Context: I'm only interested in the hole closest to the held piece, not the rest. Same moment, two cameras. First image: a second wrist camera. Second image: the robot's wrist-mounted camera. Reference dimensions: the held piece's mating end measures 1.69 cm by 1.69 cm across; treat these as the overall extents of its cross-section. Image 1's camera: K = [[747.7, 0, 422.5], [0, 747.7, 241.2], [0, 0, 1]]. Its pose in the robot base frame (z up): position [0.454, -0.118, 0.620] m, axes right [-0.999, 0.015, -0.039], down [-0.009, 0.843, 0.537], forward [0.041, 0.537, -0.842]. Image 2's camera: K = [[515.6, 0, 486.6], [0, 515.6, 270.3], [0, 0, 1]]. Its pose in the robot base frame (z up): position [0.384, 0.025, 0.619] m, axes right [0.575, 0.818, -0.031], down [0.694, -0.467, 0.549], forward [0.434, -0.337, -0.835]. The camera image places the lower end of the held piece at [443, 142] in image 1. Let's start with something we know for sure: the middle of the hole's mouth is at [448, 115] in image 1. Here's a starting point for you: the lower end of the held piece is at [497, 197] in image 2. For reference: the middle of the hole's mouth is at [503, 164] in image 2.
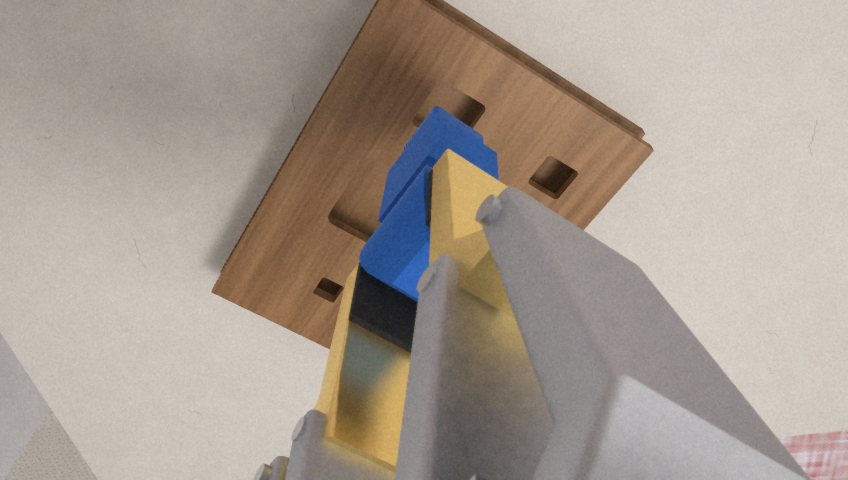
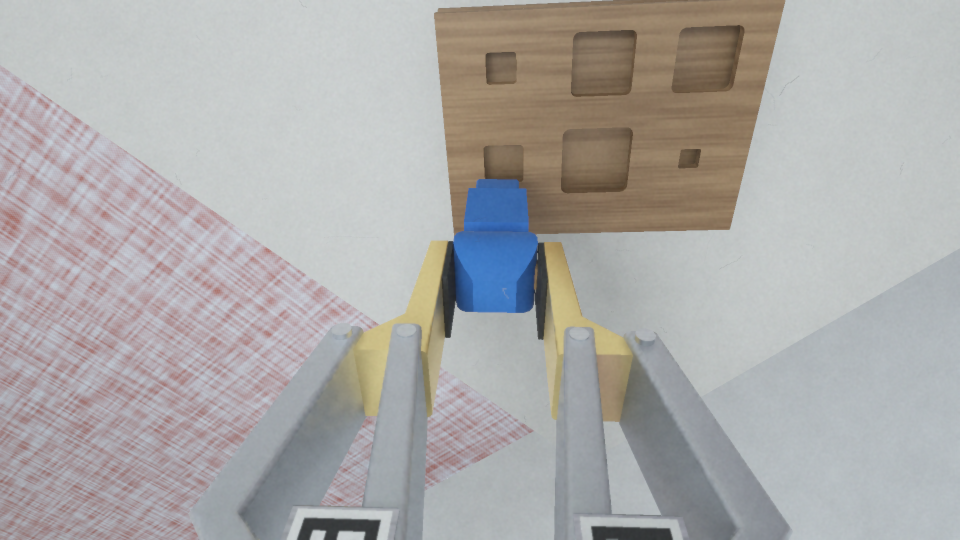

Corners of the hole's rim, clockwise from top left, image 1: [440, 78], [487, 107], [456, 150], [410, 123]
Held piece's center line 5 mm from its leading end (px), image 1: [442, 150]
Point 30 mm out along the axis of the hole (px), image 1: [447, 157]
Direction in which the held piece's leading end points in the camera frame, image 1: [0.06, -0.53, 0.85]
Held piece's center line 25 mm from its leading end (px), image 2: [496, 228]
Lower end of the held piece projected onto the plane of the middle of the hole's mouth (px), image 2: [498, 170]
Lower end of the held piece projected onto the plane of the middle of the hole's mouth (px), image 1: [444, 104]

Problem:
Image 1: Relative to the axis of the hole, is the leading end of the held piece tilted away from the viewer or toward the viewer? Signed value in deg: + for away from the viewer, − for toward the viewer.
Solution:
1

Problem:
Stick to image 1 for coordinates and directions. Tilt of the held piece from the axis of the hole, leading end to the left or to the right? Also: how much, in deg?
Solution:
1° right

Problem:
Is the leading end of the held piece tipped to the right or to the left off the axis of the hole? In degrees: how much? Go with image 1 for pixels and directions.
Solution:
1° right

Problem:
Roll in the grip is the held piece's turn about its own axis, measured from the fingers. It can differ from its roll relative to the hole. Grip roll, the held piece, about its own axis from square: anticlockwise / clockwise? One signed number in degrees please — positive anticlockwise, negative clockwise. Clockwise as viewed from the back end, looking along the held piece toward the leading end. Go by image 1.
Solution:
0

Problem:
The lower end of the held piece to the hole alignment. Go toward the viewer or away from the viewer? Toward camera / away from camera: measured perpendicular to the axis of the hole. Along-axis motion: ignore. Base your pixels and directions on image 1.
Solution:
Away

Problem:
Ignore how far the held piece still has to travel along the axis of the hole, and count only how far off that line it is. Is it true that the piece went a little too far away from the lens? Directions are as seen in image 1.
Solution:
No

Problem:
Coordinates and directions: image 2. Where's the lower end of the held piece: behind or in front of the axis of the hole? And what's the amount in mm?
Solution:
3.2 mm behind

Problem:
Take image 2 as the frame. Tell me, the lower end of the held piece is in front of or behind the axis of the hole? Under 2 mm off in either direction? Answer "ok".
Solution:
Behind
